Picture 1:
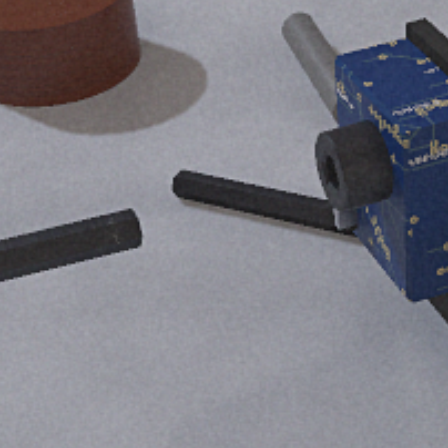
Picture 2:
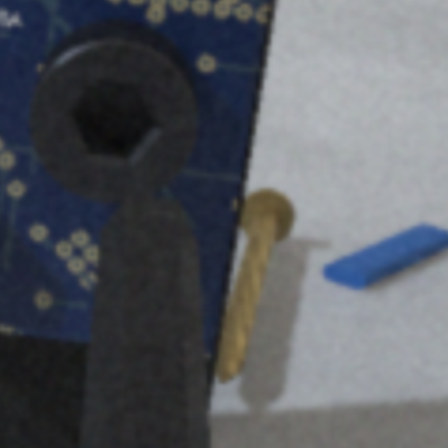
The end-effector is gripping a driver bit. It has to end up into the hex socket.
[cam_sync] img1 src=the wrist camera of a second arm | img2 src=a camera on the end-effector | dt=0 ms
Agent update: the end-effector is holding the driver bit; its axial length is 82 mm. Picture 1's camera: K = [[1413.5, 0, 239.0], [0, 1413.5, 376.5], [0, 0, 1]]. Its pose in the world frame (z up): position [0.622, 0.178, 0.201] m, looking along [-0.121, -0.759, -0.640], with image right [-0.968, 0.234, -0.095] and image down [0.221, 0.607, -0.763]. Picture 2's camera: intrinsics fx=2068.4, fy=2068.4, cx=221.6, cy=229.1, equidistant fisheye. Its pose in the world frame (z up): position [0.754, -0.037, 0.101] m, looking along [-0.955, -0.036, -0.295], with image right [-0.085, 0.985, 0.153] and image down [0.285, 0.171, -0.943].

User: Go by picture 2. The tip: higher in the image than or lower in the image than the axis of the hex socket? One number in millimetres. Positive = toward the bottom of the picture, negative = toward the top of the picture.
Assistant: -2
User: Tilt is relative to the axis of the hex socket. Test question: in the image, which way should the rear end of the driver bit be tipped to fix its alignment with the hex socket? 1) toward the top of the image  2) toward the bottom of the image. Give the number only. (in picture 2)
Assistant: 2
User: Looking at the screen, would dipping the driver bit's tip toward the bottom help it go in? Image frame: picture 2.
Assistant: No
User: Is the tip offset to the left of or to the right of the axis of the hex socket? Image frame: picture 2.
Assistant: Right
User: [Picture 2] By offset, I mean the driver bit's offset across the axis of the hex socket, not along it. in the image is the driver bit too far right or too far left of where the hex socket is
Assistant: too far right
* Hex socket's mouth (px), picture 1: [329, 173]
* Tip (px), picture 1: [137, 227]
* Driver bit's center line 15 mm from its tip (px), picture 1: [61, 245]
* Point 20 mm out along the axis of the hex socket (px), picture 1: [236, 199]
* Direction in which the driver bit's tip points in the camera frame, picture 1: [0.94, -0.26, 0.23]
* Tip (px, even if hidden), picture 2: [149, 235]
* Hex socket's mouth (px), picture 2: [113, 123]
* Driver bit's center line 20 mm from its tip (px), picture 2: [147, 315]
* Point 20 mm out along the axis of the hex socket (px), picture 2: [107, 181]
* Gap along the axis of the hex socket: 41 mm
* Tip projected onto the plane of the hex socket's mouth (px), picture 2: [152, 106]
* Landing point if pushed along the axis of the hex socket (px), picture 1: [336, 171]
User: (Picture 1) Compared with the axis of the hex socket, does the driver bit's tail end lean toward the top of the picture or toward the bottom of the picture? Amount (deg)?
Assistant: 2° up
